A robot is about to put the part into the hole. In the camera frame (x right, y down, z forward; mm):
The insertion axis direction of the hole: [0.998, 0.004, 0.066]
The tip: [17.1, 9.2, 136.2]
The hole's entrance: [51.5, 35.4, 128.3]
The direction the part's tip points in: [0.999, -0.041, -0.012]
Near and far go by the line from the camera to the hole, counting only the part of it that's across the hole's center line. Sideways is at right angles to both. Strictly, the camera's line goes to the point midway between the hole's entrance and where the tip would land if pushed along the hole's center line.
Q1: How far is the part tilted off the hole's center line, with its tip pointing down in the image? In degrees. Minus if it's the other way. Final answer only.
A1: -2
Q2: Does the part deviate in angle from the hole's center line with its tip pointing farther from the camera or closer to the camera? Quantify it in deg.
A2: 5 degrees closer
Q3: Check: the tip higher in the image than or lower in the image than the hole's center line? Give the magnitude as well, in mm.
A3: 27 mm higher
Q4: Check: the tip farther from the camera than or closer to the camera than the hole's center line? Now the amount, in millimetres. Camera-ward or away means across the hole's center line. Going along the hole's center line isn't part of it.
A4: 6 mm farther
